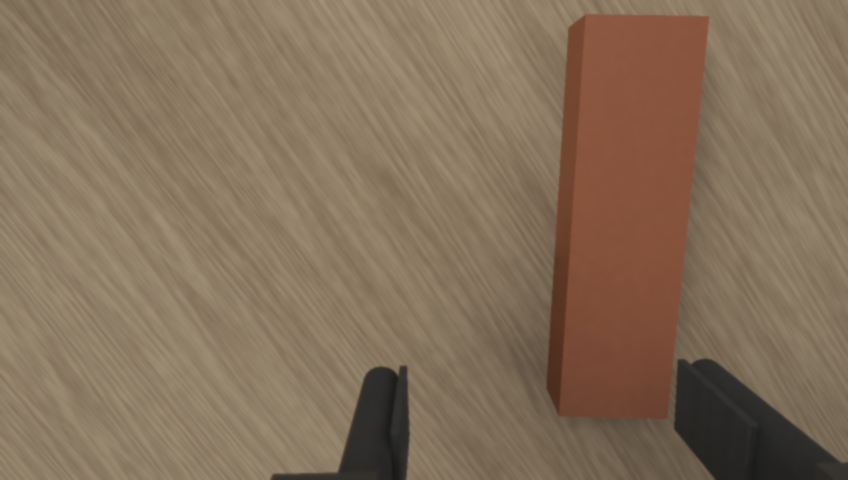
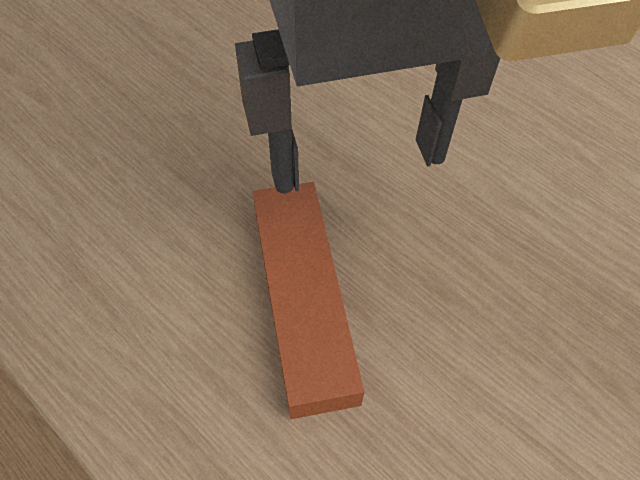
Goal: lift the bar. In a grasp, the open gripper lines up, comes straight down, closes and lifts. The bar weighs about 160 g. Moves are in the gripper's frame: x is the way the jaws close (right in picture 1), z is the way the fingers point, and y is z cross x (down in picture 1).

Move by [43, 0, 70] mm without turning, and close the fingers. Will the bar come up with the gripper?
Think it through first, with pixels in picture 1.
Open fingertips: [520, 319] and [709, 314]
Their height above the table: 14 mm
Way in: clear.
The fingers overlap it by 12 mm from their tips.
Width at the pads: 43 mm
Once gripped, the pads press on it head-on.
Weight: about 160 g
Center of mass: [618, 224], 39 mm horizontally from the middle of where it's gripped
The pads can hold that.
Answer: Yes
